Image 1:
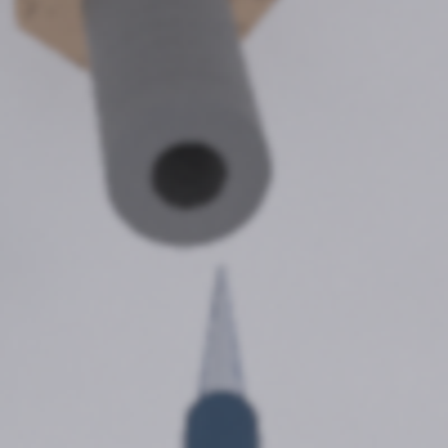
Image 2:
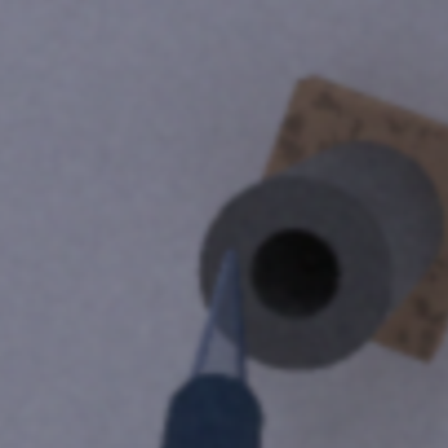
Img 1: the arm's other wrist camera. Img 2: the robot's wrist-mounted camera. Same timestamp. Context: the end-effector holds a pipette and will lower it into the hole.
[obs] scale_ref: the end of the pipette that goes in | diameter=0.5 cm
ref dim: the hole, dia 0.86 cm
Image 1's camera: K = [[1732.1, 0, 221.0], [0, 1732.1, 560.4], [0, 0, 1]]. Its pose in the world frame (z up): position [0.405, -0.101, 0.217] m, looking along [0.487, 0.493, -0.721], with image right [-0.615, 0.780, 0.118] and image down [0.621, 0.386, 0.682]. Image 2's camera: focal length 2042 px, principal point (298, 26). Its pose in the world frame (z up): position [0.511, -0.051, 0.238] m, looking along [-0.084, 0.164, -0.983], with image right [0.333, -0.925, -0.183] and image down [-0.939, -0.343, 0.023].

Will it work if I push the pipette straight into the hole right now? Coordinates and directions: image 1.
Not yet. Tilt the pipette's rear end 4° right and 14° farther from the camera, pivoting on its leading end. Shift the pipette 1.4 mm left and 4.5 mm closer to the camera. Then guide it straight in.

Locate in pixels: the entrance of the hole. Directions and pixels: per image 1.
(189, 175)

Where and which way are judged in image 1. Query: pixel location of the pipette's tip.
(221, 269)

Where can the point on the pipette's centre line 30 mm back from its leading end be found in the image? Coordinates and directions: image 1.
(221, 389)

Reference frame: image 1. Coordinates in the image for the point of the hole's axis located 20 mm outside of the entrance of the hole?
(209, 280)

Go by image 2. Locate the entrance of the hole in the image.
(295, 273)

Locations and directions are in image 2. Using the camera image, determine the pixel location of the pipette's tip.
(231, 254)

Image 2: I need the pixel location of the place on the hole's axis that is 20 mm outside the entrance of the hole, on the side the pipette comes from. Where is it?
(250, 307)

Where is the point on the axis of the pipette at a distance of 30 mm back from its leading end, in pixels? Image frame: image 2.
(218, 380)

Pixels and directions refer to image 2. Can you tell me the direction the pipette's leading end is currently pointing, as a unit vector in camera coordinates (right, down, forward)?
[0.00, -0.20, 0.98]

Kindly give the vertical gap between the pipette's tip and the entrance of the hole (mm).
12.0 mm

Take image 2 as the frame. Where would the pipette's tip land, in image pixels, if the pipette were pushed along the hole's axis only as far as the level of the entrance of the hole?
(259, 237)

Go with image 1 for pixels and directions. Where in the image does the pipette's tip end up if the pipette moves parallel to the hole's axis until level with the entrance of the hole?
(208, 208)
